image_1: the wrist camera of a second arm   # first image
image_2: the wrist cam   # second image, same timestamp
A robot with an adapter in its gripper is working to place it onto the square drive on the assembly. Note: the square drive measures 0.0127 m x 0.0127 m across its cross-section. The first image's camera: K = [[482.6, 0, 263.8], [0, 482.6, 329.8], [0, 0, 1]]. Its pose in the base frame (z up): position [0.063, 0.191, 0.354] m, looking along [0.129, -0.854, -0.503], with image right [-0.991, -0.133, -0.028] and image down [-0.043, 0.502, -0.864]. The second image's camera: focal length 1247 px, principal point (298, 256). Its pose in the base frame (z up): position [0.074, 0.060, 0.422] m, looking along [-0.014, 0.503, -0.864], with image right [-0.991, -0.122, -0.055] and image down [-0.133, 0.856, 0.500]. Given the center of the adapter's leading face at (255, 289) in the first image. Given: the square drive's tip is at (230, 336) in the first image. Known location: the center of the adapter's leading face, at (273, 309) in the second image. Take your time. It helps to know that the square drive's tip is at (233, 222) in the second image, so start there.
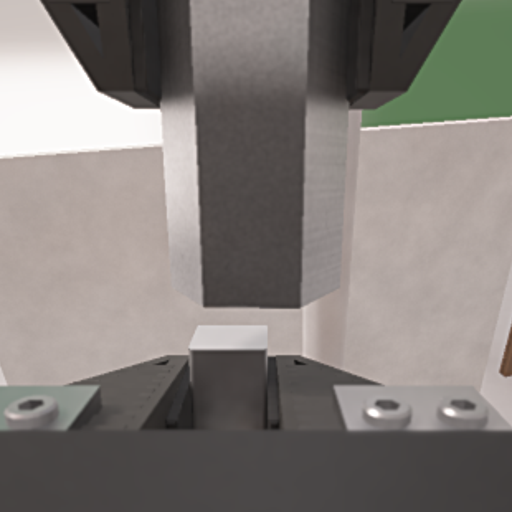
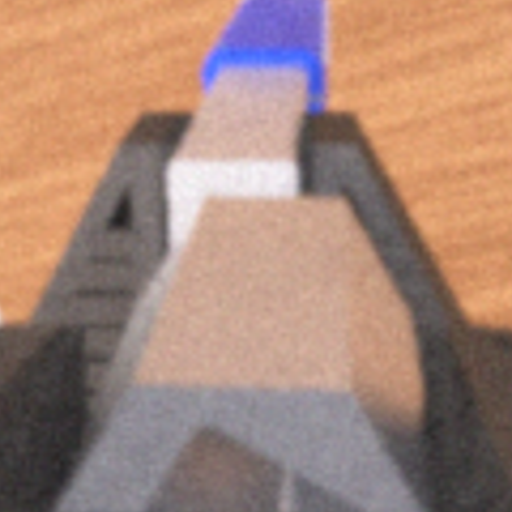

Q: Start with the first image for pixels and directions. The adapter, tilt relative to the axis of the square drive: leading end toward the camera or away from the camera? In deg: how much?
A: 0°
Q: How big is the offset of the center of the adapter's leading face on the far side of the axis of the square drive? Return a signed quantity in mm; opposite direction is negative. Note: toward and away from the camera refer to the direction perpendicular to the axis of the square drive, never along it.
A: -5.9
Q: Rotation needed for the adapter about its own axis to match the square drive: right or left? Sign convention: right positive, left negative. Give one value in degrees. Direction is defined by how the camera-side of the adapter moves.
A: 31
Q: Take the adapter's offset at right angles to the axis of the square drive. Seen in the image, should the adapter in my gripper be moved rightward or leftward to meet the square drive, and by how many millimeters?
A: Leftward, 4.2 mm
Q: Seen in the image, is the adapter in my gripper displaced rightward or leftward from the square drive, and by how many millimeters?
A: Rightward, 4.2 mm
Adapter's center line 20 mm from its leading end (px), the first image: (254, 150)
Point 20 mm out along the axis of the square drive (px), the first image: (227, 216)
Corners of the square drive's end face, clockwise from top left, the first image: (198, 325), (267, 325), (267, 349), (187, 349)
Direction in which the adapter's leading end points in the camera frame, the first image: [0.00, 0.95, 0.31]
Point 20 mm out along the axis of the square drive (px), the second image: (214, 288)
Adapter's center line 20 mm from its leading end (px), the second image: (261, 397)
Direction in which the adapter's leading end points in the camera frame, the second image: [0.03, -0.31, 0.95]
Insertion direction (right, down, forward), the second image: [0.03, -0.31, 0.95]
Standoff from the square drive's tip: 9.6 mm
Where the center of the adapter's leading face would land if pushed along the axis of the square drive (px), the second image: (277, 276)
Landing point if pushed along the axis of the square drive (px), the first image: (255, 347)
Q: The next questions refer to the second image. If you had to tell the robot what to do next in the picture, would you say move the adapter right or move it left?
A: I'd say move it left.
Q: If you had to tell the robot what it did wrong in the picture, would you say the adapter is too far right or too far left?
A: I'd say it's too far right.
